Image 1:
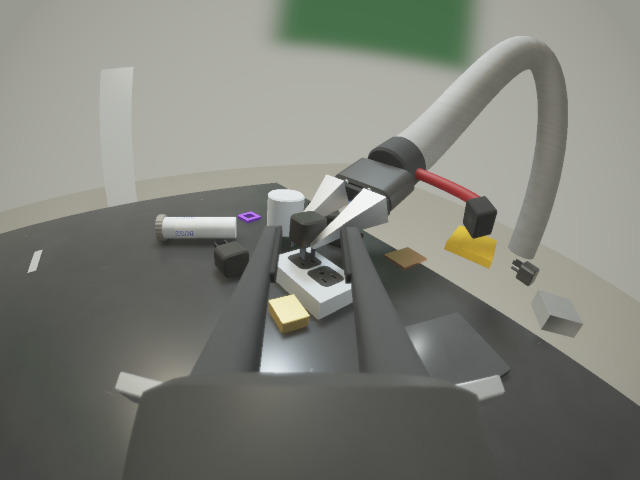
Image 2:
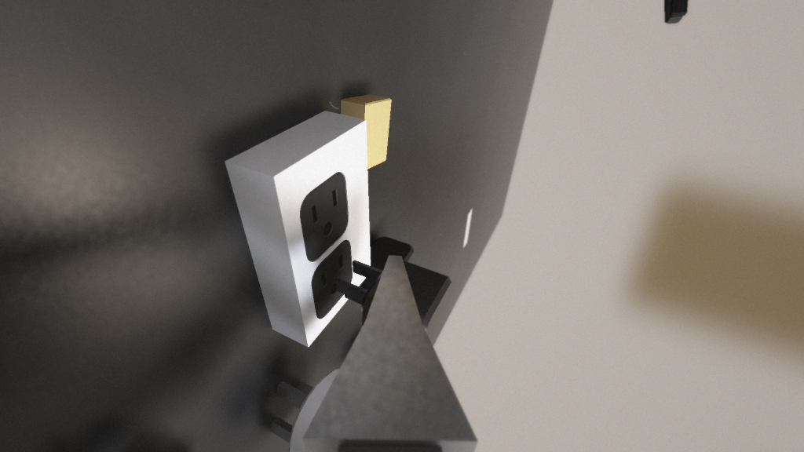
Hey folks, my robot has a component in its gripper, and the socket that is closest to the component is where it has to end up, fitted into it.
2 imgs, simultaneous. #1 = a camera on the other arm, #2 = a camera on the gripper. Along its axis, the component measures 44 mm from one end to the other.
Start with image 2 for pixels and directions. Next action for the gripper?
It's lined up and straight, so guide it straight in.

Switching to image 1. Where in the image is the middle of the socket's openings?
(304, 259)

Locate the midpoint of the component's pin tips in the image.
(304, 255)

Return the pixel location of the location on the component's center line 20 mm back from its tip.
(306, 238)

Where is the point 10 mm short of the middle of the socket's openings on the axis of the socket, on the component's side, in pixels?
(305, 251)

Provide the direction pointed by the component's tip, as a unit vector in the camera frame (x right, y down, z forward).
[-0.12, 0.89, 0.45]

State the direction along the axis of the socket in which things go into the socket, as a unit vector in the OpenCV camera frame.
[-0.11, 0.89, 0.45]

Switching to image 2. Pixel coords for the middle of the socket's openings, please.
(334, 279)

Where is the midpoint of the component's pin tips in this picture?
(345, 283)

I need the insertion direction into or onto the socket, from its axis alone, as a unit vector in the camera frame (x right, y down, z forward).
[-0.89, -0.29, 0.34]

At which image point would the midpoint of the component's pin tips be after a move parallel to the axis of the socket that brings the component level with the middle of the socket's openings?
(334, 278)

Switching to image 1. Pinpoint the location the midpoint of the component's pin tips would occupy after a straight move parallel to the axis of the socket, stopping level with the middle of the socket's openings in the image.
(304, 260)

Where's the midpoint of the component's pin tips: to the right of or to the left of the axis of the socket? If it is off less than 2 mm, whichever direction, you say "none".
none
